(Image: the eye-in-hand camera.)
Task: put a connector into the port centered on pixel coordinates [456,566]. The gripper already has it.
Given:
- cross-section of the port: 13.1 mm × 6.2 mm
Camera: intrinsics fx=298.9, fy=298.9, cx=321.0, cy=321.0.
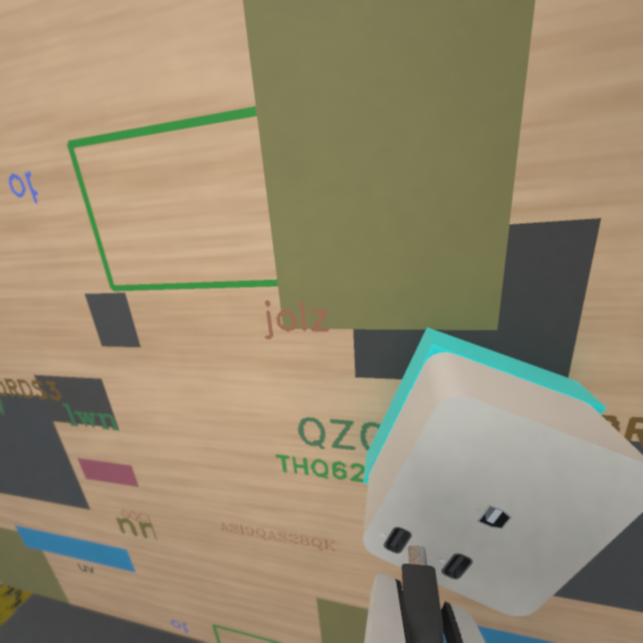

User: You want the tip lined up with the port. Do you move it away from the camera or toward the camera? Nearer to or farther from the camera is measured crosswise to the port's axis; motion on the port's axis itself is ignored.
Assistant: away
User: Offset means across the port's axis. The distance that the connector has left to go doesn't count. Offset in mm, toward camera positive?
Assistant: 20.0 mm
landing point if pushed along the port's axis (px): [415, 525]
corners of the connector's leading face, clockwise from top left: [407, 544], [425, 545], [427, 567], [410, 565]
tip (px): [417, 556]
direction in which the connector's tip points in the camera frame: [0.18, -0.43, 0.88]
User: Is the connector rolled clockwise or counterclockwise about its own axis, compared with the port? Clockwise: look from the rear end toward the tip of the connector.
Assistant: counterclockwise
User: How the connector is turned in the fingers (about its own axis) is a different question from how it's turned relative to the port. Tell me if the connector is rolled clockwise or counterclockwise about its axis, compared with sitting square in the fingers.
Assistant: counterclockwise
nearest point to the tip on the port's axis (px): [462, 600]
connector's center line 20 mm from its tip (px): [425, 635]
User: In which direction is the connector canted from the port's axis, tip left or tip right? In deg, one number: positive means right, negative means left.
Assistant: -1
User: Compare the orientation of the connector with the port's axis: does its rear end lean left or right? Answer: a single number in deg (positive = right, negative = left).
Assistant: 1
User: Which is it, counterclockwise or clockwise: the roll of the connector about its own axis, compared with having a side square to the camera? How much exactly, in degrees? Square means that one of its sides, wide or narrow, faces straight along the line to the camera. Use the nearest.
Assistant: counterclockwise, 1 degree
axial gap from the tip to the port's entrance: 11.1 mm
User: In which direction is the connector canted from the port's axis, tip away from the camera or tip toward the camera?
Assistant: toward
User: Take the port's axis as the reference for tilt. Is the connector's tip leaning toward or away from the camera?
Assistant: It's leaning toward the camera.
